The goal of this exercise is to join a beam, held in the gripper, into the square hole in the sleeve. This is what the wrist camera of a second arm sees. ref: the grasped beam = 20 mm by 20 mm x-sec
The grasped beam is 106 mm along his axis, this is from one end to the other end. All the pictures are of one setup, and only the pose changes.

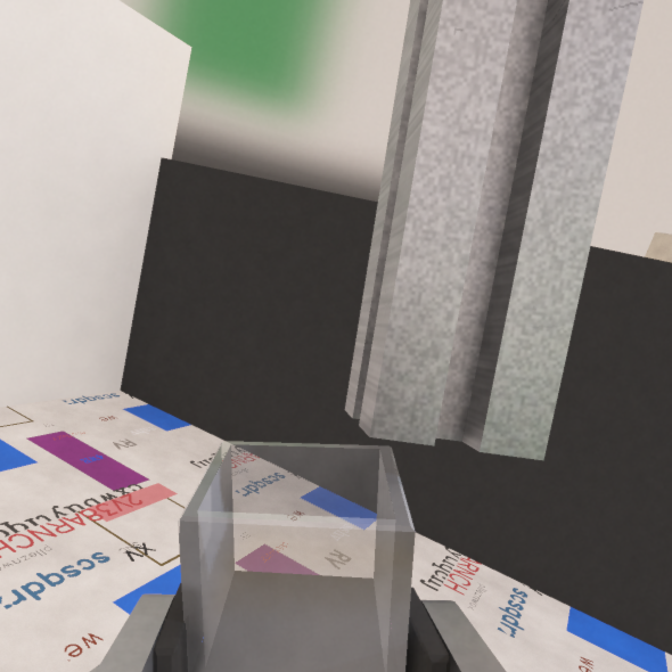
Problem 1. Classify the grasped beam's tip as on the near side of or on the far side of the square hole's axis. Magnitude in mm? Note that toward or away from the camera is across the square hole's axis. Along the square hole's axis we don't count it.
10 mm to the far side
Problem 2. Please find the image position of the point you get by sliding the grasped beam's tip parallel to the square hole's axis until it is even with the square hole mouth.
(429, 452)

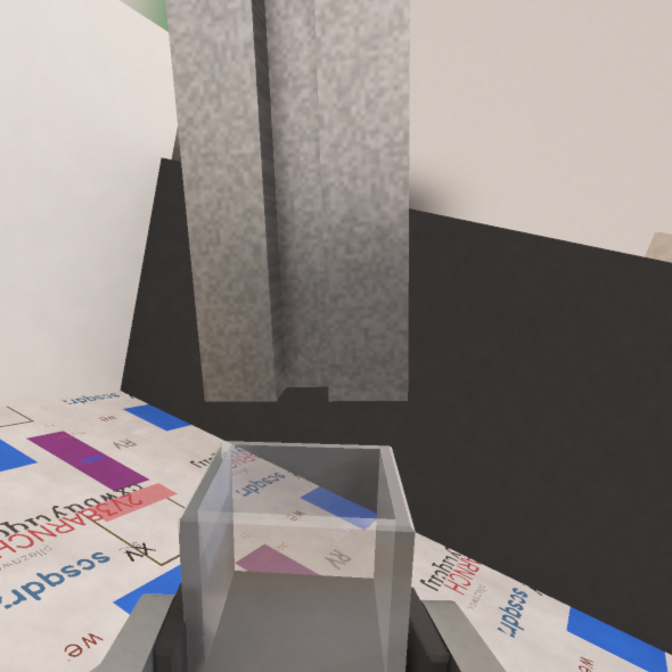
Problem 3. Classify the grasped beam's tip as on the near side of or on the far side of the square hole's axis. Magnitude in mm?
0 mm
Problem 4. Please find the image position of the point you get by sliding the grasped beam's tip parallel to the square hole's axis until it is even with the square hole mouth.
(314, 475)

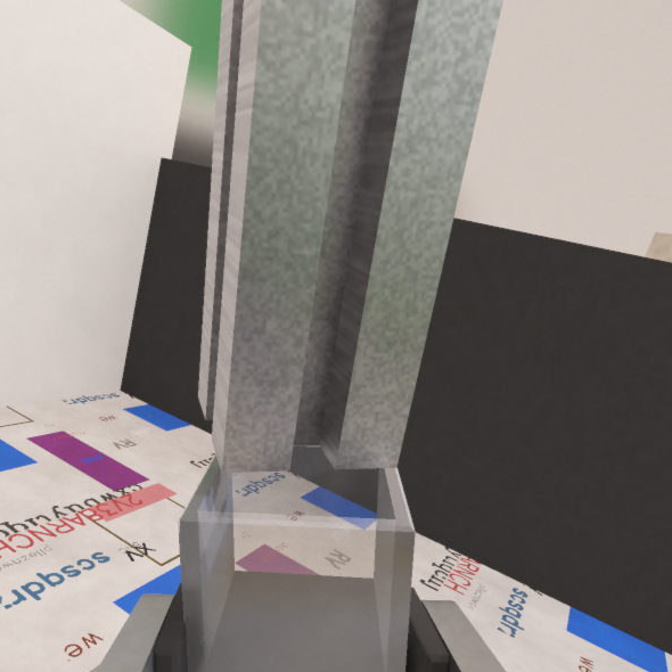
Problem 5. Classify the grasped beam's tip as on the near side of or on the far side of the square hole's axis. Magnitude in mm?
4 mm to the far side
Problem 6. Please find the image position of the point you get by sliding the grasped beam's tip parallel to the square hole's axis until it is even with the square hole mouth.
(288, 464)

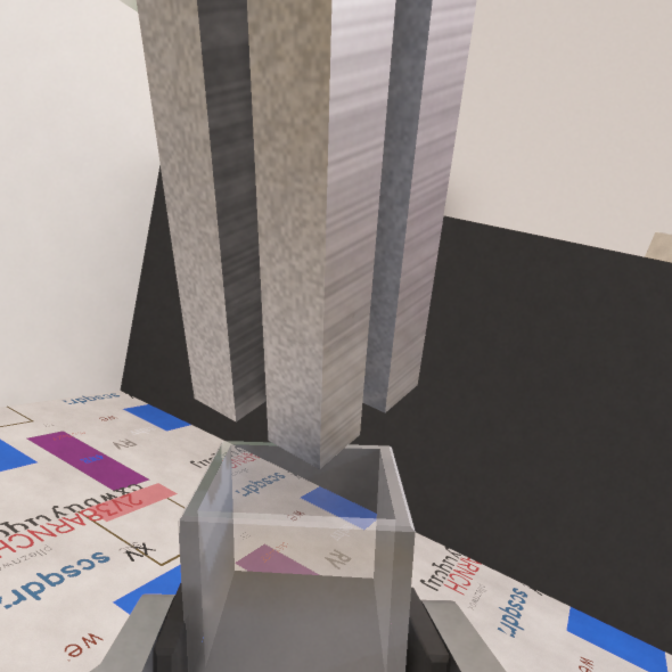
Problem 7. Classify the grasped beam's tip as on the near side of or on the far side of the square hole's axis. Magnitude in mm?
7 mm to the far side
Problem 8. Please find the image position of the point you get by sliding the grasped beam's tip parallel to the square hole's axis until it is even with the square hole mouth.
(305, 456)

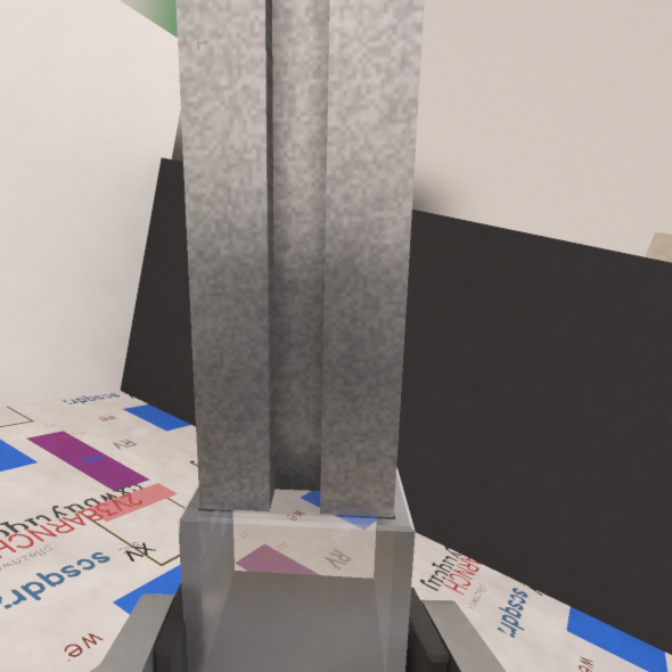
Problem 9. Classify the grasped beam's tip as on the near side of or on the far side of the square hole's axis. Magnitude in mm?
0 mm
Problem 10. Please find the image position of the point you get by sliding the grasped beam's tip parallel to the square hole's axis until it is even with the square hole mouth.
(300, 476)

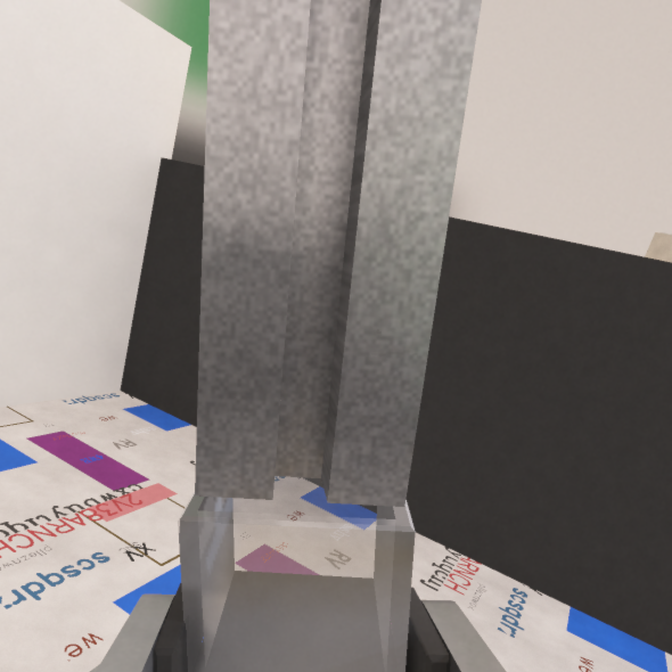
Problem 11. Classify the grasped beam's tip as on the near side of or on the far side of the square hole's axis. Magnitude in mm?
4 mm to the near side
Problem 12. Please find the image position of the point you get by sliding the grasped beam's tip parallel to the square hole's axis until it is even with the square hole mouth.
(293, 489)

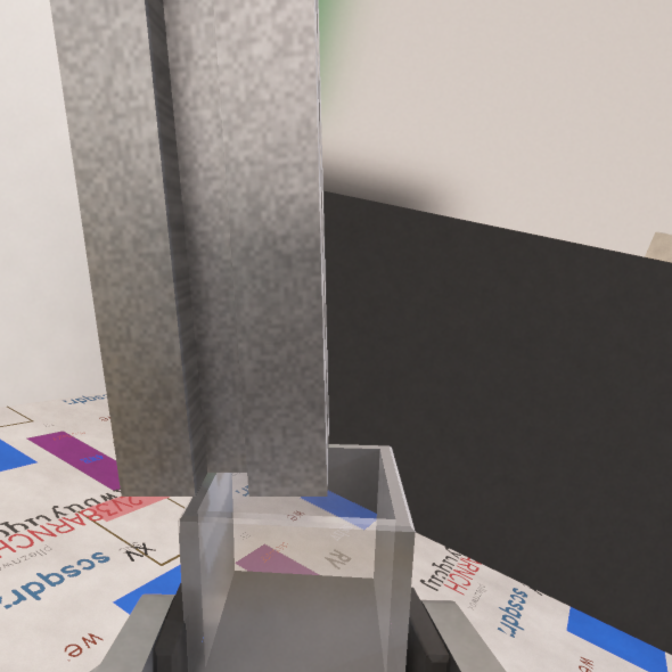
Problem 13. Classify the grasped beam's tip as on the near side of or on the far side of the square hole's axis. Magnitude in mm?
4 mm to the near side
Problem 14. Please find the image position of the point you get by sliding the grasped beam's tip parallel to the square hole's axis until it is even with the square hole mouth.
(239, 489)

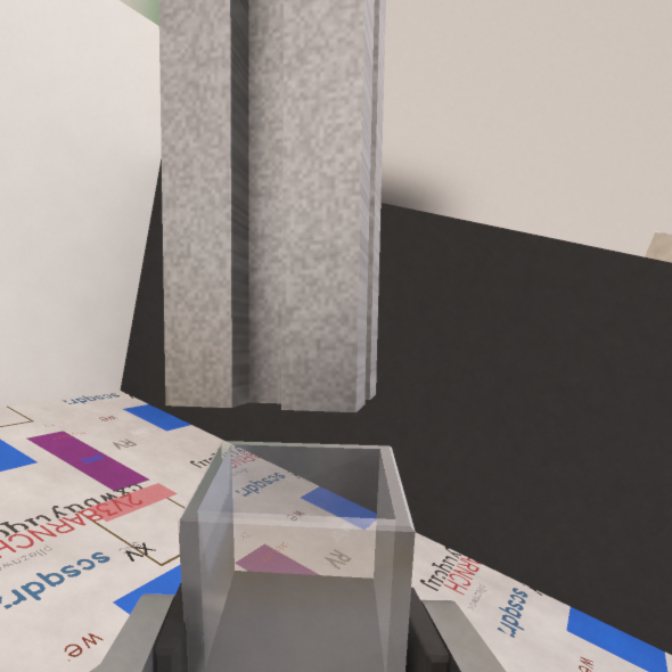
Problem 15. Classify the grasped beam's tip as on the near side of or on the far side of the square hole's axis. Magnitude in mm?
1 mm to the far side
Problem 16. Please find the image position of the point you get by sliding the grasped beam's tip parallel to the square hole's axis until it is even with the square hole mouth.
(281, 472)
